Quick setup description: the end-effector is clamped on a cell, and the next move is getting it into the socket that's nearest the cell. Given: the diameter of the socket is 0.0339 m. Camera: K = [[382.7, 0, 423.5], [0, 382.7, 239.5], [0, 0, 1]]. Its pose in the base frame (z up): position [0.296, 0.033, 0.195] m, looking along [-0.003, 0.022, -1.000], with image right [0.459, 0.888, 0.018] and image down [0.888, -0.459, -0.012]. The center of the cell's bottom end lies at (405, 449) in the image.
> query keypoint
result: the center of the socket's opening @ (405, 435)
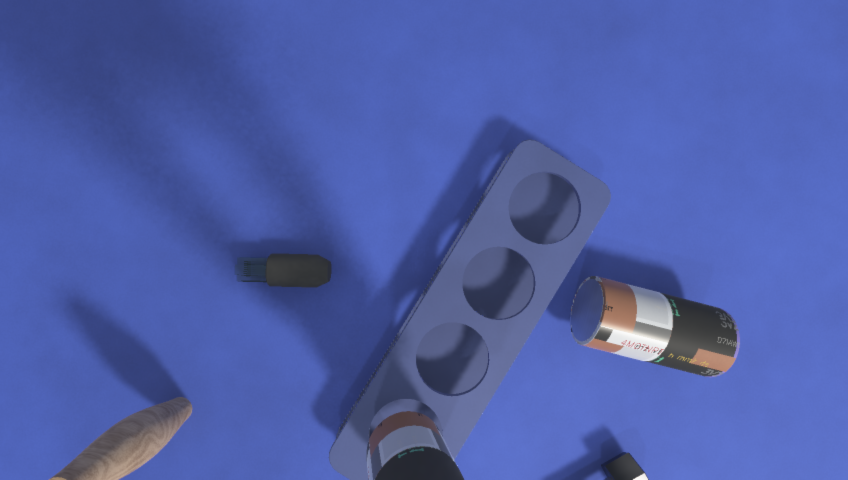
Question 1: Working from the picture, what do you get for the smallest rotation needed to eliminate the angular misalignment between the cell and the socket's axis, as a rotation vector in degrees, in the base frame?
[9, -4, 0]

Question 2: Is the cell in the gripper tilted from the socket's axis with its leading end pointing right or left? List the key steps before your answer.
Leading end at (405, 449)
20 mm back along its center line: (413, 477)
If it were straight, that would be at (403, 478)
The difference has a component of 9.3 px right
At about 2.67 px/mm, that's 9.3 / 2.67 = 3.5 mm
Its rear end leans asin(3.5 / 20) = 10° that way, so its leading end points left
Final answer: Left

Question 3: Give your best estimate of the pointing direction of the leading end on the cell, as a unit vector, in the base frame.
[-0.07, -0.16, -0.98]

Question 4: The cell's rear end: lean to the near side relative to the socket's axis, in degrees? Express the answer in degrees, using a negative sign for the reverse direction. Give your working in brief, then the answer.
Leading end at (405, 449)
20 mm back along its center line: (413, 477)
If it were straight, that would be at (403, 478)
The difference has a component of 1.5 px to the near side
At about 2.69 px/mm, that's 1.5 / 2.69 = 0.6 mm
Its rear end leans asin(0.6 / 20) = 2° that way, so its leading end points to the far side
Final answer: 2
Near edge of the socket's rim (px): (407, 398)
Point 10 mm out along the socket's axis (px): (405, 447)
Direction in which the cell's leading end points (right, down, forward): [-0.19, 0.03, 0.98]
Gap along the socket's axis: 12.0 mm
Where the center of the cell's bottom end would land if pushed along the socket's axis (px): (406, 435)
